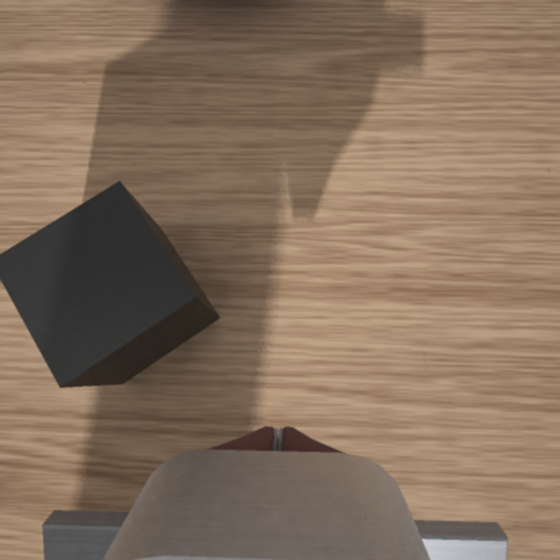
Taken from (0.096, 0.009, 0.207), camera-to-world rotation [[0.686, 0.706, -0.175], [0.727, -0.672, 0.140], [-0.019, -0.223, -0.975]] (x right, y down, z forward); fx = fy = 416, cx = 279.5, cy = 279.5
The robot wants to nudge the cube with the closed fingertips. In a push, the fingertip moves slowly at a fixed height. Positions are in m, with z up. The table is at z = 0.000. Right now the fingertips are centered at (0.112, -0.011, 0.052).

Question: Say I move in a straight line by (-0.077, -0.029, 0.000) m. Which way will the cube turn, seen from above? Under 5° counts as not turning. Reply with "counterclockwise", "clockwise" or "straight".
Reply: clockwise

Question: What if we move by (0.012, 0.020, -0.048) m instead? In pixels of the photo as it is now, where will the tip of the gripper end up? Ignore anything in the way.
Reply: (330, 418)

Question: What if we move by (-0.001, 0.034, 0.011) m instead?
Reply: (349, 376)

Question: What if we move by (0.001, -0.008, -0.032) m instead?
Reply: (268, 452)

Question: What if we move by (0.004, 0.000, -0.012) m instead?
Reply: (286, 451)

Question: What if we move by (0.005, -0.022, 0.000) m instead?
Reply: (241, 506)

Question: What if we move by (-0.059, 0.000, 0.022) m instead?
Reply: (151, 317)

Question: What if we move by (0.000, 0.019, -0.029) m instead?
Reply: (313, 403)
